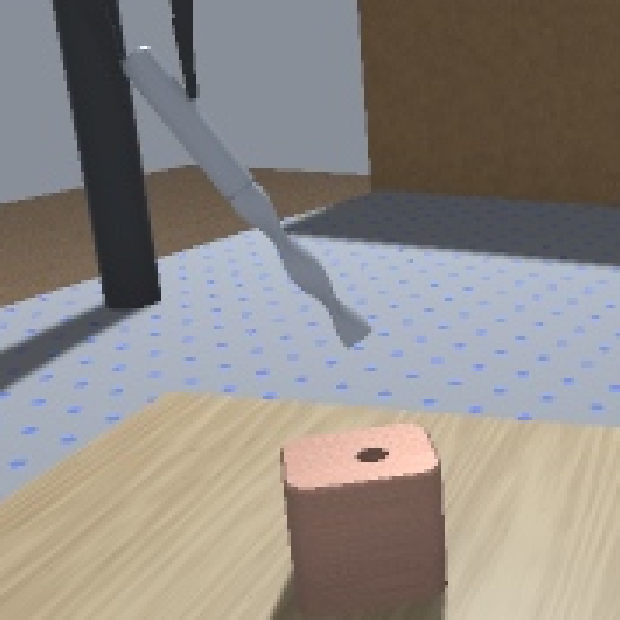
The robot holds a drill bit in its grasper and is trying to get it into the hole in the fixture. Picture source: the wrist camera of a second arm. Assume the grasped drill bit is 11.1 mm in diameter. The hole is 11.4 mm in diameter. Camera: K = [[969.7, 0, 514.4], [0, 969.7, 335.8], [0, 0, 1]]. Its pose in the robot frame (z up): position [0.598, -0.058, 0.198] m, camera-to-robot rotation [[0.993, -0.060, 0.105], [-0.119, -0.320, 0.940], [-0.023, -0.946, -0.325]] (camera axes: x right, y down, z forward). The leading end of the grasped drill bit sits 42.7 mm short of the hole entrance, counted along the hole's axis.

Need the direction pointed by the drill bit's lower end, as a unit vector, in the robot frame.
[0.54, 0.00, -0.84]
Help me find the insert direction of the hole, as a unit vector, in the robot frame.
[0.00, 0.00, -1.00]
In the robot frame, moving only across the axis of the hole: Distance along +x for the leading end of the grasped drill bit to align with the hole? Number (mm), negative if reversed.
1.0
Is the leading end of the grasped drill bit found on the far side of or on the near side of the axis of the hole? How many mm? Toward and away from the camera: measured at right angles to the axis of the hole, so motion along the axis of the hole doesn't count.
Can't tell exactly from this view: somewhere between 9.0 mm to the near side and 3.0 mm to the far side. A closer look or another angle would help.
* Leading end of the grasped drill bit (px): x=360, y=339
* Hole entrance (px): x=372, y=455
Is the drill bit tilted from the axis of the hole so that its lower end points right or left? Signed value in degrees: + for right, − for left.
33
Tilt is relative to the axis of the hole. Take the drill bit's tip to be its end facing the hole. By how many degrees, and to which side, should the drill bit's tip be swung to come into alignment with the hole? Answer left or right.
33 degrees, left
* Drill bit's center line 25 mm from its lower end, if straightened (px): x=354, y=267
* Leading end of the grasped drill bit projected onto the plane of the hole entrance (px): x=369, y=453
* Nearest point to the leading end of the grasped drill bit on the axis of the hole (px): x=363, y=340
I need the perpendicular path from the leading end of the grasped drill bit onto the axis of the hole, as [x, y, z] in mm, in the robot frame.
[1.0, -1.6, 0.0]
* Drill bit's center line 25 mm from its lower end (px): x=314, y=281
